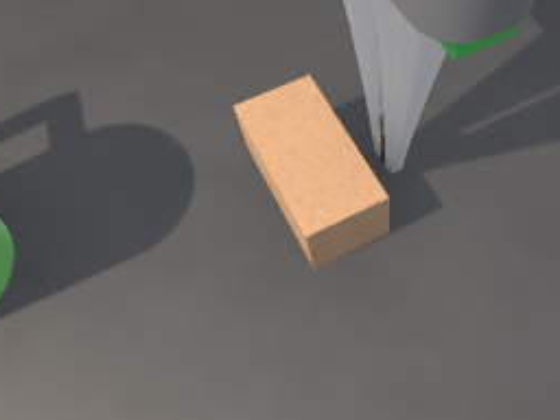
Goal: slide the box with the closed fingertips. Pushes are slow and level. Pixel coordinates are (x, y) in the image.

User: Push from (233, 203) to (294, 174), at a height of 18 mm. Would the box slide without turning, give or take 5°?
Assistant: Yes
